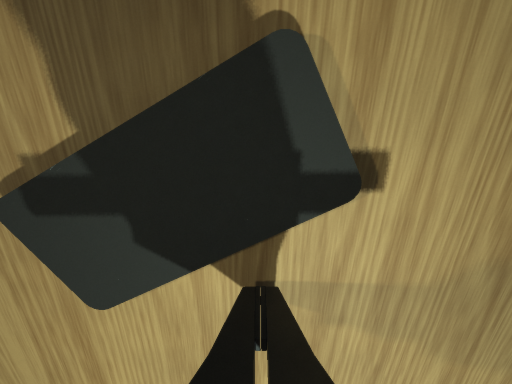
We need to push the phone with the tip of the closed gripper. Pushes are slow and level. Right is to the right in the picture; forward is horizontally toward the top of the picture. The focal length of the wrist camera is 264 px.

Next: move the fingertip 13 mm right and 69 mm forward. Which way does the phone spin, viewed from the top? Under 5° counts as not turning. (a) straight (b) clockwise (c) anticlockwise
c

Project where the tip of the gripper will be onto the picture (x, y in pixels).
[293, 156]

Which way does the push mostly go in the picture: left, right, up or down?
up
